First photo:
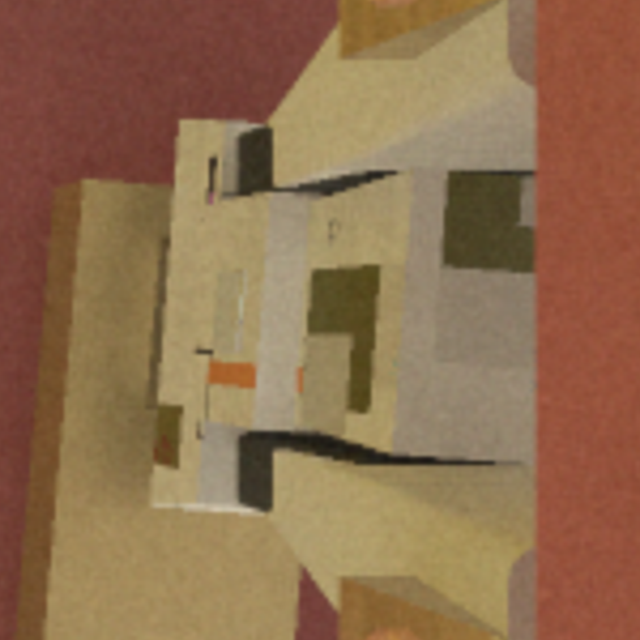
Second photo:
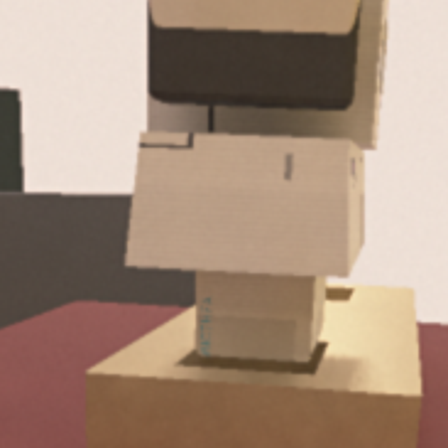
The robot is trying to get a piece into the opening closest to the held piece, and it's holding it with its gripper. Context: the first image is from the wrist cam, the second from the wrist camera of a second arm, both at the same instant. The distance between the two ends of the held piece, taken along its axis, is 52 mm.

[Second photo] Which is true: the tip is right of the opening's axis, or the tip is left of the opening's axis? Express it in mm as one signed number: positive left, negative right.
-1

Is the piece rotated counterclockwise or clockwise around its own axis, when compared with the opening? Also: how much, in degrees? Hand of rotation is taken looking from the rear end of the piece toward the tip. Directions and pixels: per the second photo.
0.6° counterclockwise

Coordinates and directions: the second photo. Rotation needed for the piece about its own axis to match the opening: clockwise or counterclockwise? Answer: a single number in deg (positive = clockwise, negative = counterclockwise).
+0.6

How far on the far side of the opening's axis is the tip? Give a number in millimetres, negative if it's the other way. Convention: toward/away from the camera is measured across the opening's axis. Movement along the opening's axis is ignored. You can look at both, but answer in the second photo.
-1

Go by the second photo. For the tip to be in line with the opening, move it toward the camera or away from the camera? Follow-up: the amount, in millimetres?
1 mm away

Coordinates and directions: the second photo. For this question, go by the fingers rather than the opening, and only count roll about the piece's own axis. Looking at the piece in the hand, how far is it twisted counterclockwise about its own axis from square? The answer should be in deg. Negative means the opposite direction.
-4.3
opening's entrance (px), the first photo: x=209, y=326
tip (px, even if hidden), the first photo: x=208, y=318
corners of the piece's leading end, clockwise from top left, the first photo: x=170, y=243, x=257, y=250, x=246, y=393, x=159, y=386
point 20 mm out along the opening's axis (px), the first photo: x=289, y=327
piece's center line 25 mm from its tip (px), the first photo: x=313, y=318
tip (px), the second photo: x=263, y=344
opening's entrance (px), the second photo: x=258, y=352
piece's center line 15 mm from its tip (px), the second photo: x=270, y=196
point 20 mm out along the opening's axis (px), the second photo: x=266, y=154
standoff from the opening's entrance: 1 mm
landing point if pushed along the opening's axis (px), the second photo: x=263, y=354
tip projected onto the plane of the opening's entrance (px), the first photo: x=204, y=318

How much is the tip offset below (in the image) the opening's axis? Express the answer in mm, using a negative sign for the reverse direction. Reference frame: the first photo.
-1
